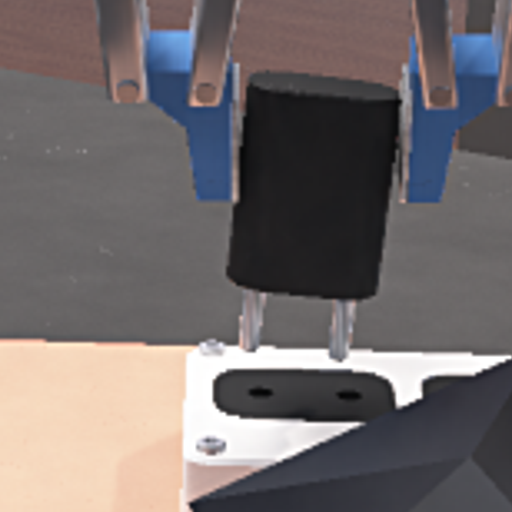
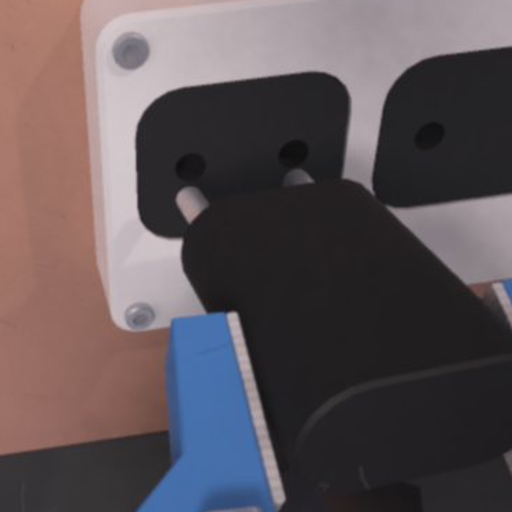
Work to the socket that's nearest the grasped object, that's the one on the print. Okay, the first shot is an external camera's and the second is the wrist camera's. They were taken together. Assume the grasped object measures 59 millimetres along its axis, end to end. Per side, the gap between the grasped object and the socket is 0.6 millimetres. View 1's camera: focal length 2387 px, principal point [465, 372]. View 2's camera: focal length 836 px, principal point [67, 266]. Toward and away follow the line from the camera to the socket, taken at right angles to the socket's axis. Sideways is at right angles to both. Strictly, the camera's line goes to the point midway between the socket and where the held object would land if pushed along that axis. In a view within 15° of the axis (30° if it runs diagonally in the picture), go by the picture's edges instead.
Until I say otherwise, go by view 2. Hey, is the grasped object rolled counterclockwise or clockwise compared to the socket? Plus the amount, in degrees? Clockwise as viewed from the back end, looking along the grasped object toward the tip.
clockwise, 0.3°

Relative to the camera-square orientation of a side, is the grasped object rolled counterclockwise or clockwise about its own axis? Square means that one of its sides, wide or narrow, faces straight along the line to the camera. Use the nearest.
clockwise

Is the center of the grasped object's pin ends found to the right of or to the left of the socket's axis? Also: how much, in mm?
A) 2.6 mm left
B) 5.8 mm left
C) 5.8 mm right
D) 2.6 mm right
A
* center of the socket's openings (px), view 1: [305, 394]
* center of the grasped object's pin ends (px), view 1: [293, 354]
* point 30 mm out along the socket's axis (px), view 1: [311, 260]
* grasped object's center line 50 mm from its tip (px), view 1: [321, 125]
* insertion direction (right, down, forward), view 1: [-0.07, 0.93, 0.35]
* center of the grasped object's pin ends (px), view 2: [241, 187]
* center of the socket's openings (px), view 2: [242, 160]
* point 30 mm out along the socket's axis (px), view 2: [301, 253]
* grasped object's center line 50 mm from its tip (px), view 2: [389, 380]
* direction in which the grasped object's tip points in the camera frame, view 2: [-0.19, -0.55, 0.81]
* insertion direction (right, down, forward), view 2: [-0.13, -0.57, 0.81]
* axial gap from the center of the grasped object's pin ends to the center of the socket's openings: 9.0 mm
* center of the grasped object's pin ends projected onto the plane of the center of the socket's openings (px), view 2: [226, 163]
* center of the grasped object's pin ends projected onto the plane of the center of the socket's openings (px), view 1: [291, 393]

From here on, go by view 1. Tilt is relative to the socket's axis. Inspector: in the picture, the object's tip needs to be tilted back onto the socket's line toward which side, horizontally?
Right
